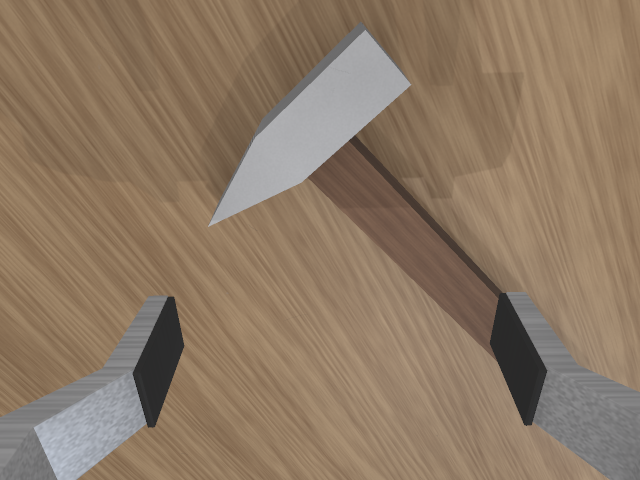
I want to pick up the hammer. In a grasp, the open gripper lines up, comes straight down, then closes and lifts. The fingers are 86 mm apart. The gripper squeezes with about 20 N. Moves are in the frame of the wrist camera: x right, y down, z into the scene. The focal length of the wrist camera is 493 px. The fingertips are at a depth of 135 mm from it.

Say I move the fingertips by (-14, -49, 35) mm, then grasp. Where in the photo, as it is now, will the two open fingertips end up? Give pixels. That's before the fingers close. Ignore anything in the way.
(168, 163) and (417, 159)

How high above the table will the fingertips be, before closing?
6 mm

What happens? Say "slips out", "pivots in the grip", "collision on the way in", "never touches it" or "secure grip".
secure grip
